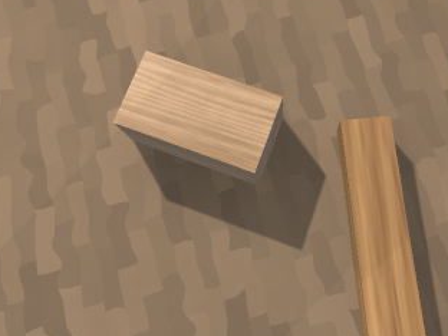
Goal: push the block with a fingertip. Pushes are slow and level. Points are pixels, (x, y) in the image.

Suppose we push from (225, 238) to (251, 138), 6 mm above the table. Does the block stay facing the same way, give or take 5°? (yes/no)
no
